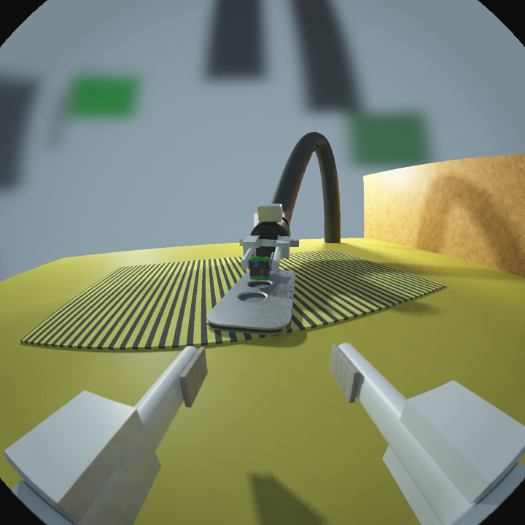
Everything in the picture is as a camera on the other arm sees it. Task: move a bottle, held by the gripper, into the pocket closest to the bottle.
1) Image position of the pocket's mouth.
(259, 283)
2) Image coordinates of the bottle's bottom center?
(259, 279)
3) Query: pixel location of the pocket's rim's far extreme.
(259, 280)
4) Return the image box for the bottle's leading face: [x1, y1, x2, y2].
[250, 279, 267, 280]
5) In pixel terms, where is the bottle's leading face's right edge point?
(267, 280)
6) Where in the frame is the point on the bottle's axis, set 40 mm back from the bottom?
(260, 249)
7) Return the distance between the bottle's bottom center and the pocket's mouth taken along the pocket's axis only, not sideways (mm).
6.0 mm
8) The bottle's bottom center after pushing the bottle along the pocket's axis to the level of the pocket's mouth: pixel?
(259, 284)
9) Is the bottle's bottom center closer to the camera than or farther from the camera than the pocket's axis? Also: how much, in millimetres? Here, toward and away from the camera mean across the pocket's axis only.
Can't tell exactly from this view: somewhere between 18.0 mm closer and 0.0 mm. I'd look again from closer, or from another side.
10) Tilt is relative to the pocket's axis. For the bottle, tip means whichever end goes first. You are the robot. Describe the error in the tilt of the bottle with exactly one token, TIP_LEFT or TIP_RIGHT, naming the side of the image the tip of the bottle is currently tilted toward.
TIP_LEFT
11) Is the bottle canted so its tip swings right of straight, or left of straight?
Left
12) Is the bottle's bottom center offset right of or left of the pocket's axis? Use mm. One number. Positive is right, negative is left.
-0.4
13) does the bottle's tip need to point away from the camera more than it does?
yes
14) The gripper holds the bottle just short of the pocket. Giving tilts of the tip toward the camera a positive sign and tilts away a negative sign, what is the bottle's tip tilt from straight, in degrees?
+18°
